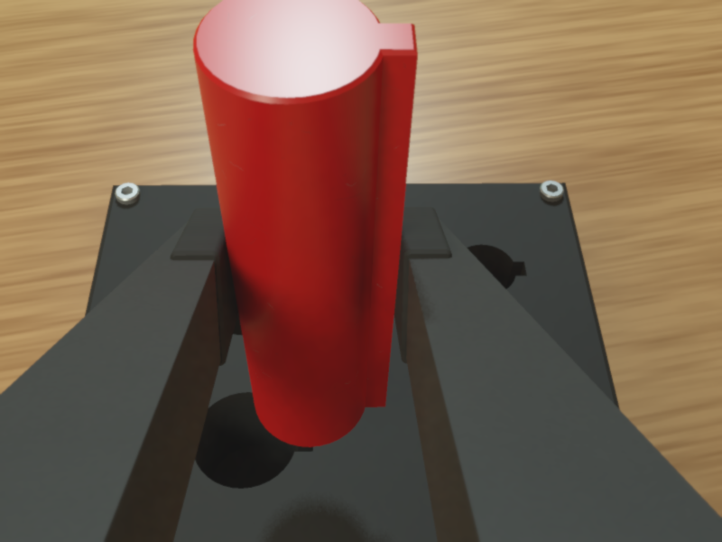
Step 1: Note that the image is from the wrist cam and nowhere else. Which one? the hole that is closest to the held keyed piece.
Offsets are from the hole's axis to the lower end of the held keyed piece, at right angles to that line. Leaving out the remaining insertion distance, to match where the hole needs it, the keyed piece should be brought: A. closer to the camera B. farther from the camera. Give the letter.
B

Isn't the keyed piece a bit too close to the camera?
Yes

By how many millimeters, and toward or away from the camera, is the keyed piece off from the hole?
4.1 mm toward the camera.

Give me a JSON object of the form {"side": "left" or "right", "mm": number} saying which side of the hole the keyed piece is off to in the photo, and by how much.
{"side": "right", "mm": 15.0}

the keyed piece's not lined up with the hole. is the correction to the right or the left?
to the left

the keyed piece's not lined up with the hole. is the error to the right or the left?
to the right
